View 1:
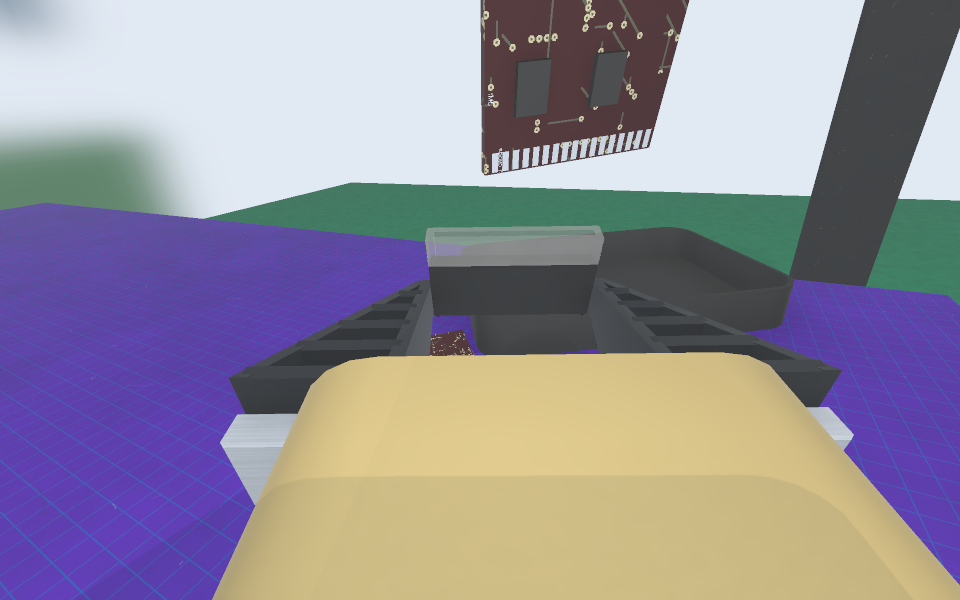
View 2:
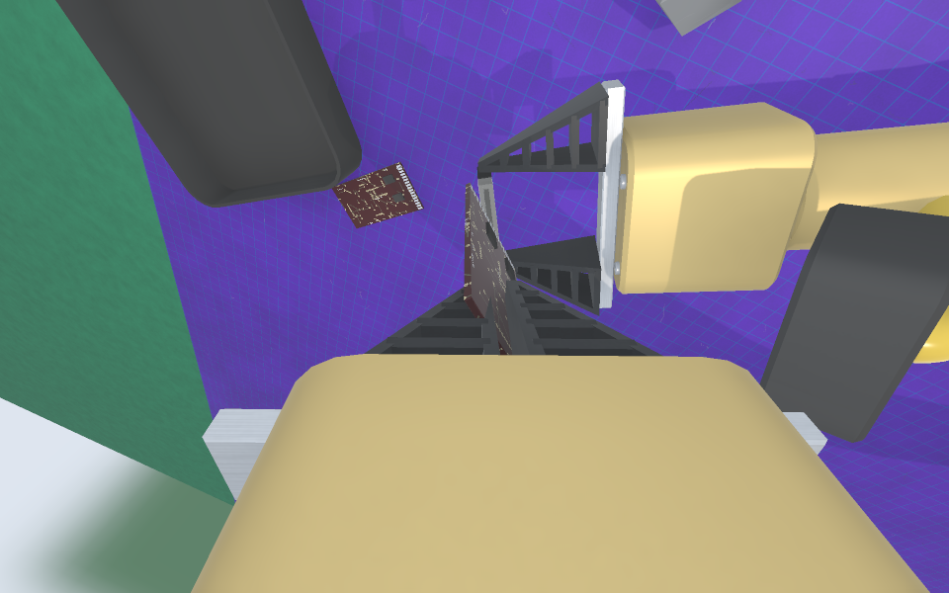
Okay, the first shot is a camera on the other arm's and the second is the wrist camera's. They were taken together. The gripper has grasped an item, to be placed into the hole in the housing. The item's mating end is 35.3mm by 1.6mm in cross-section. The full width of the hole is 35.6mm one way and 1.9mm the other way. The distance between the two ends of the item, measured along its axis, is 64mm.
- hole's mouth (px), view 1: x=513, y=233
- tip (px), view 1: x=569, y=159
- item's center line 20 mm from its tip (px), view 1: x=586, y=39
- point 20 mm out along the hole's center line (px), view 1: x=518, y=144
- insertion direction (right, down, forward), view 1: [0.01, 0.73, 0.68]
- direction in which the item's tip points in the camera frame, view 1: [0.01, 0.73, 0.68]
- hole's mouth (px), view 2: x=491, y=233
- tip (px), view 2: x=491, y=229
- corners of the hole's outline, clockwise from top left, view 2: x=483, y=189, x=488, y=188, x=498, y=272, x=494, y=273
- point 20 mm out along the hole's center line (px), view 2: x=494, y=258
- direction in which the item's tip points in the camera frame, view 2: [-0.01, -0.56, 0.83]
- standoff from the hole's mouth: 16.9 mm
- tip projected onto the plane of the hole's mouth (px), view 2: x=489, y=209
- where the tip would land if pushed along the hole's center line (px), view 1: x=558, y=233

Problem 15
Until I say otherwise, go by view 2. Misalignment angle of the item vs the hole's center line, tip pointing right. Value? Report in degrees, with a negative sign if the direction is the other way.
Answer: 0.0

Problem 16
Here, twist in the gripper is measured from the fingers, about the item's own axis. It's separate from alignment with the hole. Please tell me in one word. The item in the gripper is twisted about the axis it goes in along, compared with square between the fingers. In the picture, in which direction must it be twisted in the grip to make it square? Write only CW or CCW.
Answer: CW

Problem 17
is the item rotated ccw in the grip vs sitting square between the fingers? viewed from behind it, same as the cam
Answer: yes

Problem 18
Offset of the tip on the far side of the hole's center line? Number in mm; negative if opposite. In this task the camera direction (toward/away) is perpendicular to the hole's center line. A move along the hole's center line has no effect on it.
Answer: -9.9

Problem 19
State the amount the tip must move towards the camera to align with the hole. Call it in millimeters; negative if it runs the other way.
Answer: -9.9

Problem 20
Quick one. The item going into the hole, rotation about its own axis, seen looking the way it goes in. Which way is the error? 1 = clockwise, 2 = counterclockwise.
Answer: 2

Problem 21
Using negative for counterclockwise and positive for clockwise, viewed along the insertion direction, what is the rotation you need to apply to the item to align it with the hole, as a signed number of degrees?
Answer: +18.8°

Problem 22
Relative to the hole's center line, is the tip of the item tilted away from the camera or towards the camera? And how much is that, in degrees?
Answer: 0.0°
